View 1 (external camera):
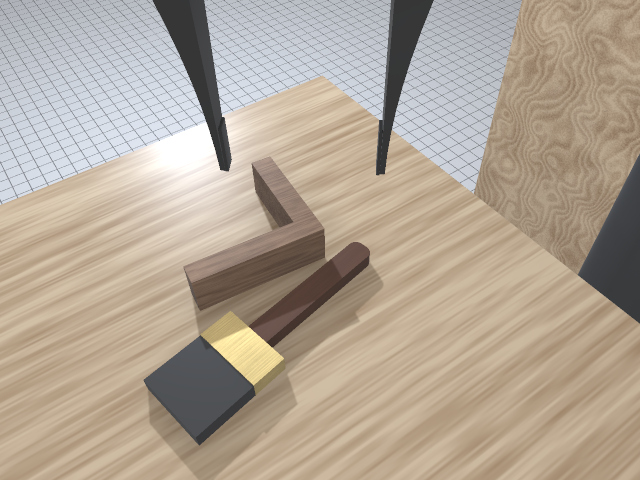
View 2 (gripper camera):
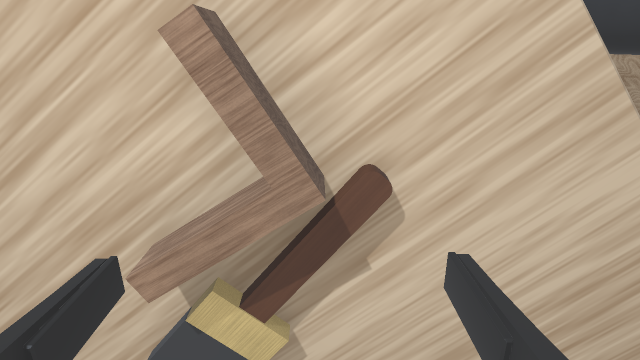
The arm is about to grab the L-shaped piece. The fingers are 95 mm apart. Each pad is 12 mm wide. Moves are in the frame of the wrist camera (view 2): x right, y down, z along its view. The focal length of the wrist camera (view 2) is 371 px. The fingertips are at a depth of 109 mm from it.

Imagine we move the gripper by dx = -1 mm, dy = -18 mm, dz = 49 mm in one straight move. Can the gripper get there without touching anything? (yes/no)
yes
